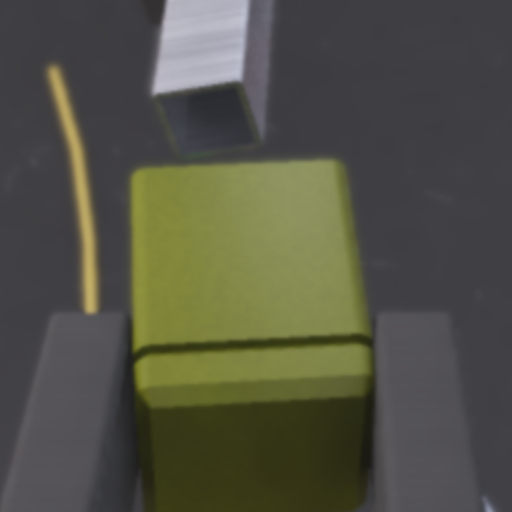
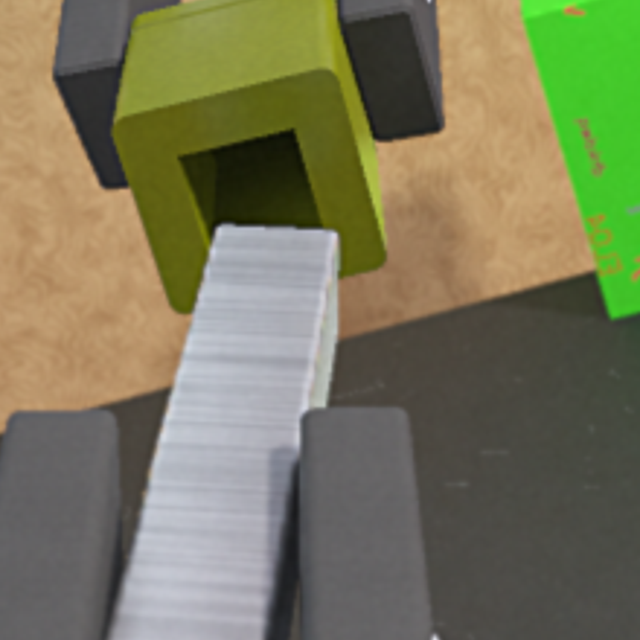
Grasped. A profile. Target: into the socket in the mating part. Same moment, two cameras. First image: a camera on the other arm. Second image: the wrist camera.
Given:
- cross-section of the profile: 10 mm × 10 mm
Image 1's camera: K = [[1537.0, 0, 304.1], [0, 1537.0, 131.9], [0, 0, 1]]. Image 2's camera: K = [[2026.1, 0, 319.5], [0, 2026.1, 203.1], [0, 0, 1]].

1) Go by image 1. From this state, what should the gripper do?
Swing the profile's back end 7° left, pivoting on its tip. Turn it 15° counterclockwise, as seen from its back end. Move the profile 2.3 mm right. Then slide it straight in.

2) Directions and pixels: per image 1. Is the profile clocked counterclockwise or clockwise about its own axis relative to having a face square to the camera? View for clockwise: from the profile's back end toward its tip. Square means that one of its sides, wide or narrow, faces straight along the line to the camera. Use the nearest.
clockwise
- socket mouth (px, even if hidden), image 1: (239, 236)
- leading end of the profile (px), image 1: (208, 121)
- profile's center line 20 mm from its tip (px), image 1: (220, 7)
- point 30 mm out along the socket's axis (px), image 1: (223, 39)
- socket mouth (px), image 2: (251, 195)
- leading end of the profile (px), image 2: (277, 281)
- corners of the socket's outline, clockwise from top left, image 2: (177, 156), (294, 127), (324, 233), (210, 260)
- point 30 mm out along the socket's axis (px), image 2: (246, 366)
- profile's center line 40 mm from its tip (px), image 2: (209, 604)
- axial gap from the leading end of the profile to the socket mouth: 16.9 mm
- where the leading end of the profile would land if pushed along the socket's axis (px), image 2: (277, 191)
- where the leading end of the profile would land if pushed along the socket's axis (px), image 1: (216, 239)
